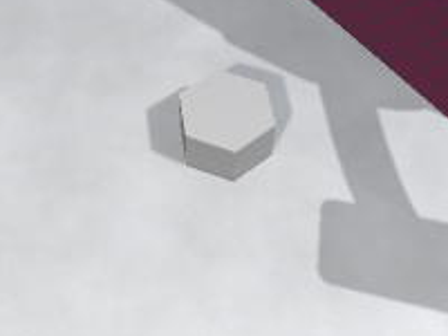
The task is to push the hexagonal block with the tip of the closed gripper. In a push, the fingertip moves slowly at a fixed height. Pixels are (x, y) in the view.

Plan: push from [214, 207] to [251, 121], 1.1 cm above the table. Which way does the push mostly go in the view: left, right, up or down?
up

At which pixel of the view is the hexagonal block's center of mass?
[225, 125]

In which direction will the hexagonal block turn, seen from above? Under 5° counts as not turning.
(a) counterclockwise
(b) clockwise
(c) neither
a
